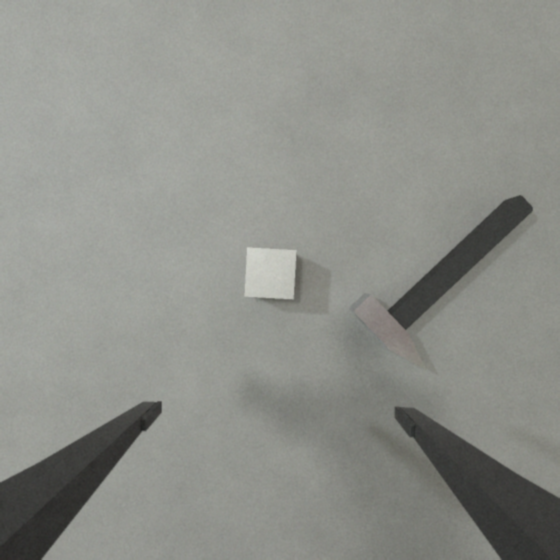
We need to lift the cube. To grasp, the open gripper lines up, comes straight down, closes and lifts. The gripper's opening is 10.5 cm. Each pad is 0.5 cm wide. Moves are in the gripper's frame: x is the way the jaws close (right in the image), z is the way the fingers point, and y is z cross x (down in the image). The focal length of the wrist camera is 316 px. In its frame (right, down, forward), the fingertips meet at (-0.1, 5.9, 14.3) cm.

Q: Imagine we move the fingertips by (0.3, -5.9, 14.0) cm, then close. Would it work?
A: Yes

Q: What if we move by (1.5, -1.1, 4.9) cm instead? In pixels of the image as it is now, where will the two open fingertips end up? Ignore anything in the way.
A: (217, 355) and (390, 359)

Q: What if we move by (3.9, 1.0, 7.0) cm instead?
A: (258, 378) and (414, 381)
